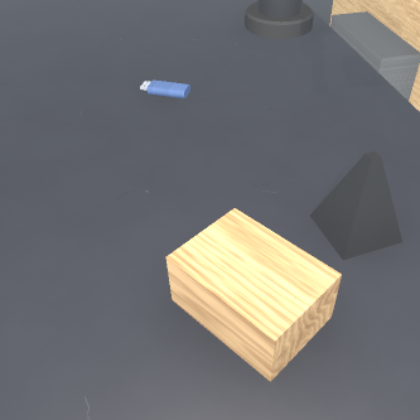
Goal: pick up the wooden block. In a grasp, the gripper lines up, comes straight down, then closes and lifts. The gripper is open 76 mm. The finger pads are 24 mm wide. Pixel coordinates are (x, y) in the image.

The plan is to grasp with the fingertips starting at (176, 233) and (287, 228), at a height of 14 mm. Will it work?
No.
